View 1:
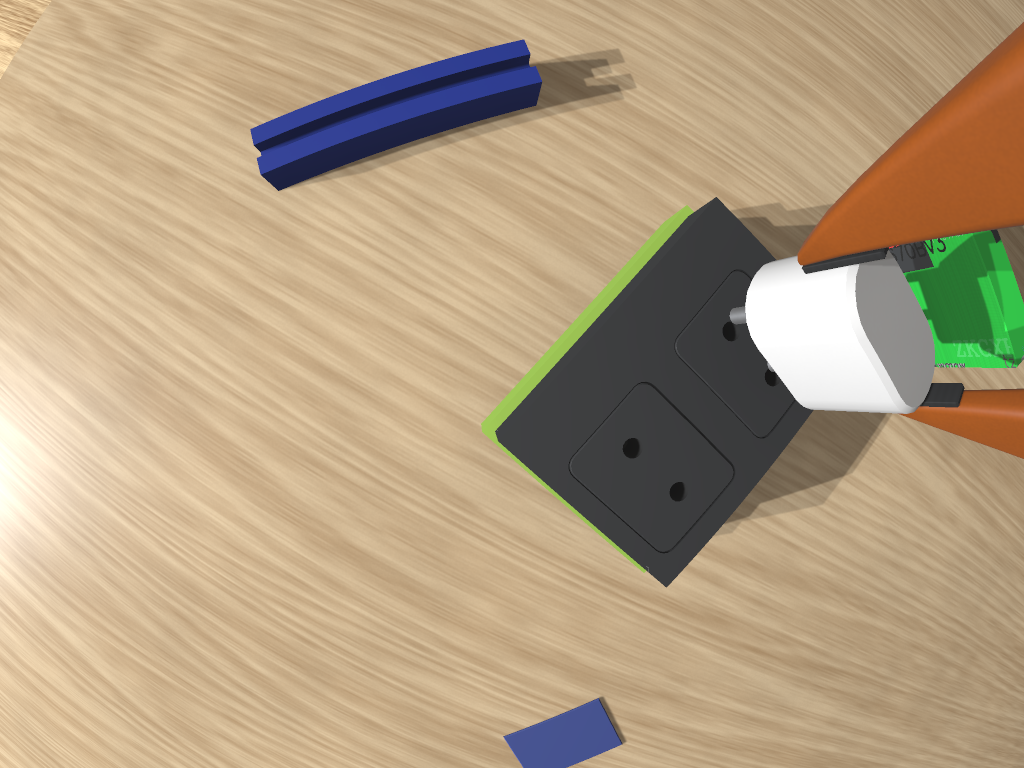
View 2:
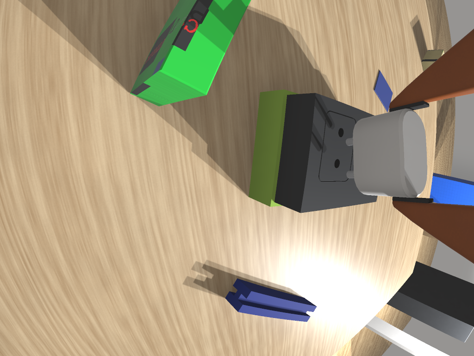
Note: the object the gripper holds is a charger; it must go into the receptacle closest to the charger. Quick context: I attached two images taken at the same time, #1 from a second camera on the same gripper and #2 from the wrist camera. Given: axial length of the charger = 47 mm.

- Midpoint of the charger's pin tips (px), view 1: [753, 340]
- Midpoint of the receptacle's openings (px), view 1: [752, 354]
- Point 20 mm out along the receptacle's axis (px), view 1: [788, 352]
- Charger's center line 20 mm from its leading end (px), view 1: [808, 335]
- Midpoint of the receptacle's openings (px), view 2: [339, 148]
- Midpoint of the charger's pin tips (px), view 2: [348, 158]
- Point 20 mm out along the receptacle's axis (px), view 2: [367, 152]
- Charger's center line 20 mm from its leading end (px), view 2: [373, 156]
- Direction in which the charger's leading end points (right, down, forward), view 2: [-0.35, 0.00, 0.94]
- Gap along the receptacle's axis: 8 mm
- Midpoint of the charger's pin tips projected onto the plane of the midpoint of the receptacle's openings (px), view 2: [338, 156]
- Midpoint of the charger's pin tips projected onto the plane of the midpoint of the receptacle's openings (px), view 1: [741, 341]
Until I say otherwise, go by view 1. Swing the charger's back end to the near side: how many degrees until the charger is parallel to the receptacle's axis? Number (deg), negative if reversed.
16
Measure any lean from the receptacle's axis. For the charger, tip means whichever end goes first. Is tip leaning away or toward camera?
toward
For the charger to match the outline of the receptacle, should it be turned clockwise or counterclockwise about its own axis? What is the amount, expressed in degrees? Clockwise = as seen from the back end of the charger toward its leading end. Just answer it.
1° clockwise
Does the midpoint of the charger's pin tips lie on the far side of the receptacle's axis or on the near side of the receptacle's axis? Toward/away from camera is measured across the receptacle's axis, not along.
Near side
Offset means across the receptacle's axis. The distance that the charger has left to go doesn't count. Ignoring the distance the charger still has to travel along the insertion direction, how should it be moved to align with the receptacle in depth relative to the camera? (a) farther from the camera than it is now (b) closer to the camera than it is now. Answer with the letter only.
a
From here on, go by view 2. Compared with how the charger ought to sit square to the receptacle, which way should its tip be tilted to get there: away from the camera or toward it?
Toward it
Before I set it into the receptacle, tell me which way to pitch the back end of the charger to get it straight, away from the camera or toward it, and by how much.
Away from the camera by 13°
